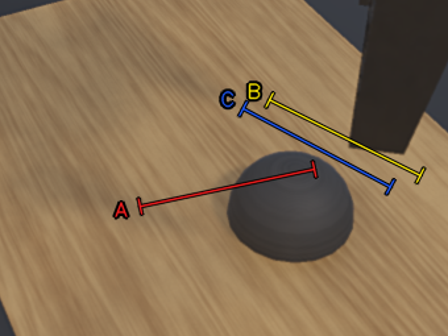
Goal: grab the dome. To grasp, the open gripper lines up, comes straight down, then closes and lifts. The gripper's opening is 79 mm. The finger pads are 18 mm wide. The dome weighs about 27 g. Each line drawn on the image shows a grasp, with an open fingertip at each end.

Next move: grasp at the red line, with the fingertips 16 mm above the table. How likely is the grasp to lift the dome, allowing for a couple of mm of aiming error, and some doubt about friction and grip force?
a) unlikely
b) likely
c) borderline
a
